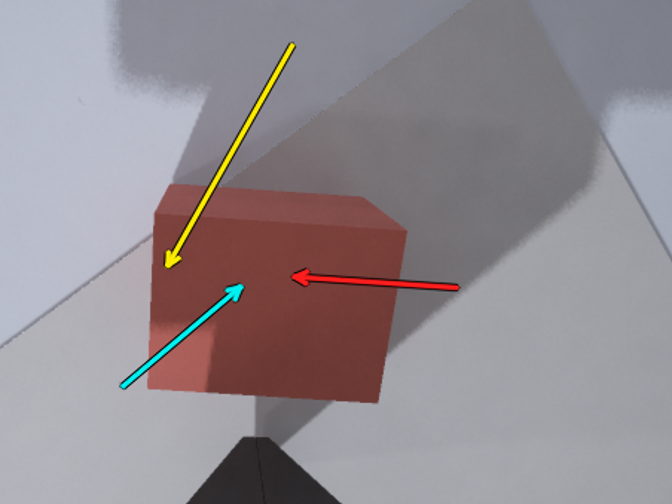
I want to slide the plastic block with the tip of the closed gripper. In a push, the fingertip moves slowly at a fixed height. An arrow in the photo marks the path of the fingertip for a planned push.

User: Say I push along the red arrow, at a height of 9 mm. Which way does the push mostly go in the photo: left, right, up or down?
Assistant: left

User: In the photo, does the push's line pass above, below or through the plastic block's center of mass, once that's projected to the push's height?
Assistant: Through it

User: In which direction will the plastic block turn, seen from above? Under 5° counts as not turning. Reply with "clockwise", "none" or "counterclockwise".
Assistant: none
